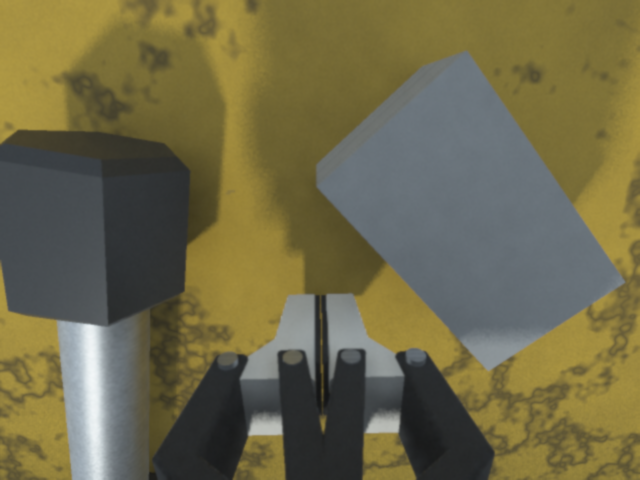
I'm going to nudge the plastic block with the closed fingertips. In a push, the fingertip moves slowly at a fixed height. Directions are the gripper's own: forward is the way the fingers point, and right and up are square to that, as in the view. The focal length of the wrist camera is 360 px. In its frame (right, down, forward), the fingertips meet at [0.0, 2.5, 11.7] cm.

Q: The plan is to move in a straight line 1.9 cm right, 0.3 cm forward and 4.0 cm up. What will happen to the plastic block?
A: It slides, and turns clockwise by about 30° (seen from above).
